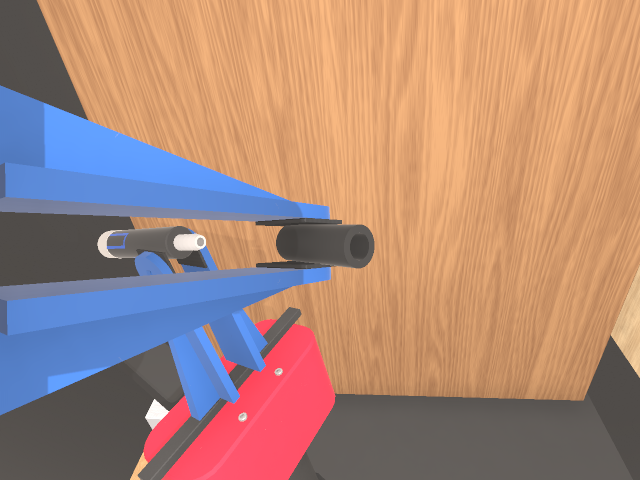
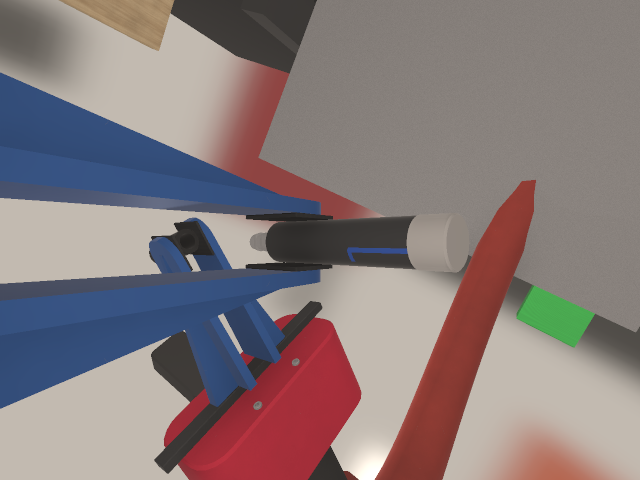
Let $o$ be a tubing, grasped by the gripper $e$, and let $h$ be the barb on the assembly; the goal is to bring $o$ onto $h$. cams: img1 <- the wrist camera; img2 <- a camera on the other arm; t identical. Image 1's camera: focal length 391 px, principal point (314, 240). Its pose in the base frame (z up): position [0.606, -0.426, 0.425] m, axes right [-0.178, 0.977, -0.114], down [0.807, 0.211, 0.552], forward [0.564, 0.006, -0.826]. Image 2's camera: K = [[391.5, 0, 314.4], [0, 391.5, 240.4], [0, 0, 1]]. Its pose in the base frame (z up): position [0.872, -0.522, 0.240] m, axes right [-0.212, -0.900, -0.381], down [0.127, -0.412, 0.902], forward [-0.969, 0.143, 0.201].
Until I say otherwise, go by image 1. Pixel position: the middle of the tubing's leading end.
(290, 242)

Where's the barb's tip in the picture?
(200, 241)

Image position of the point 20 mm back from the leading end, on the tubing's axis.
(326, 244)

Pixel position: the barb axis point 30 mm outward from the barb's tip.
(244, 240)

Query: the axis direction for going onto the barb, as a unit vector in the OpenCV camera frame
[-0.78, 0.02, 0.62]

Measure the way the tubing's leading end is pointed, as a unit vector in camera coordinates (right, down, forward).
[-0.64, -0.03, 0.77]

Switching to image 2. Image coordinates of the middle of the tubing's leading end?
(187, 241)

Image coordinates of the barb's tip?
(255, 241)

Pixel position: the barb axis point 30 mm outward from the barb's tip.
(216, 241)

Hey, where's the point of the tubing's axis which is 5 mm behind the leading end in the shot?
(183, 243)

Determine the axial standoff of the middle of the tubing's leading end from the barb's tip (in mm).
54.1

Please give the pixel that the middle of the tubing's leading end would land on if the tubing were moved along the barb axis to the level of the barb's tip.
(252, 241)

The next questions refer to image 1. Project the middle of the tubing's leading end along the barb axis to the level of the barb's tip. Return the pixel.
(202, 244)

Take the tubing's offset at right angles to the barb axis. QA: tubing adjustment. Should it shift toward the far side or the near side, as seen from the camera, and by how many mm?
Near side, 0.9 mm

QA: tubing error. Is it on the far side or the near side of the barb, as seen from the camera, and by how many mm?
Far side, 0.9 mm

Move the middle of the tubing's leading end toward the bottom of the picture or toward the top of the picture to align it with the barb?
Up

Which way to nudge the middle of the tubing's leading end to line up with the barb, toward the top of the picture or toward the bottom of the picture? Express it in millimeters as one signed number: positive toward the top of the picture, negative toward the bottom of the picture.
1.1

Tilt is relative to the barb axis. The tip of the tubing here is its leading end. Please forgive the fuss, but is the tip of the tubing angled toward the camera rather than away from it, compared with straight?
No

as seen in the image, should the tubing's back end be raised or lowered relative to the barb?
it should be raised.

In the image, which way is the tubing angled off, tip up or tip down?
Tip up
